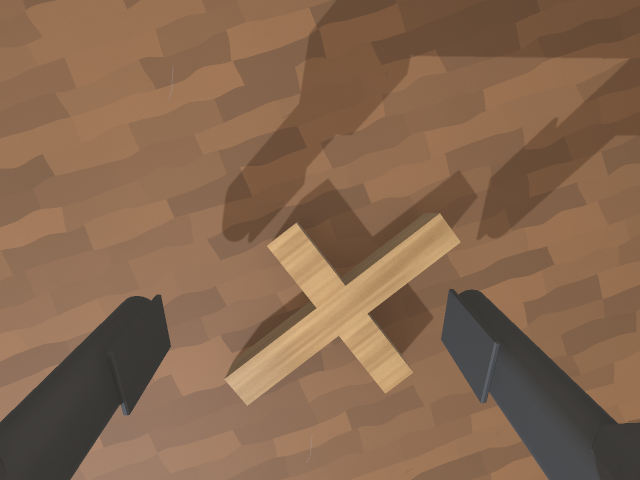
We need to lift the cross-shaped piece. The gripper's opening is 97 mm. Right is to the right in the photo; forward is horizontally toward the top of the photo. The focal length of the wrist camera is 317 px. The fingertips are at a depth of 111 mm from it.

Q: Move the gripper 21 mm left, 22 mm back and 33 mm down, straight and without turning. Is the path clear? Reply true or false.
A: false

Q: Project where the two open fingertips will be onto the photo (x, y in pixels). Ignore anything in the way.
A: (152, 343) and (366, 338)

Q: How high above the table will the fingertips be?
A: 0 mm

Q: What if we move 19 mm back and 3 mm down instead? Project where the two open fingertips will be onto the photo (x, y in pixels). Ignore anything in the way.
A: (172, 369) and (439, 361)
